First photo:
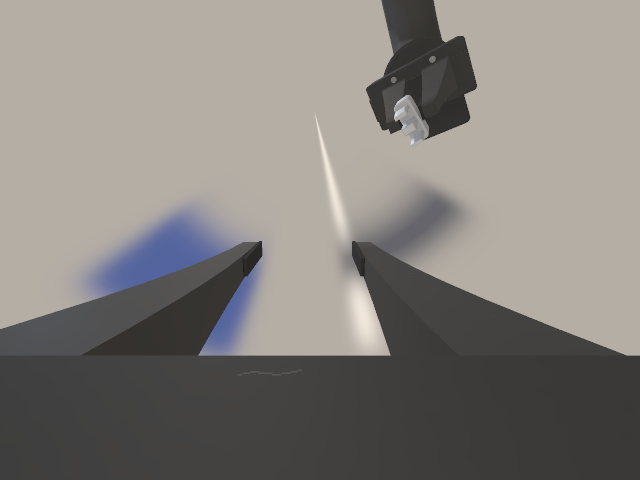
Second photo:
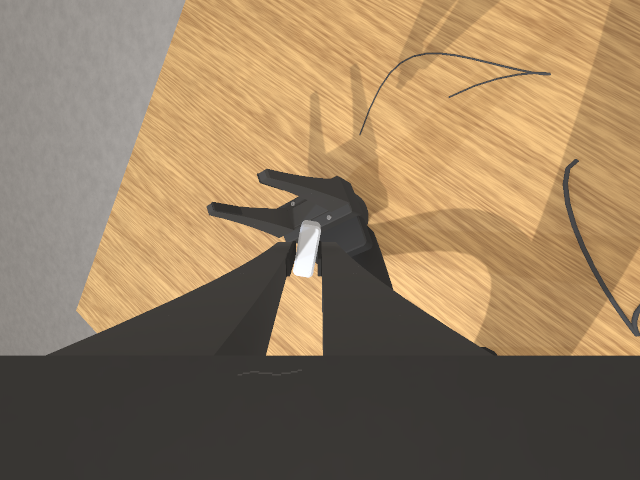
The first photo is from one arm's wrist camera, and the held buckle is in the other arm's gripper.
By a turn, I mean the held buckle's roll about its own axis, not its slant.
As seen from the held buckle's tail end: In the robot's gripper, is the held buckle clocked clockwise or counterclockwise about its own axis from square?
clockwise
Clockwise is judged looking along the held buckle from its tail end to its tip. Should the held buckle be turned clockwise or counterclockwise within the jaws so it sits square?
counterclockwise
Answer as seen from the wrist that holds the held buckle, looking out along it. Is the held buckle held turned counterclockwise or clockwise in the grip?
clockwise
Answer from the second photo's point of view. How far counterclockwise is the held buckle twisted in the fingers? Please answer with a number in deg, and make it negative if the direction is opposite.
-10
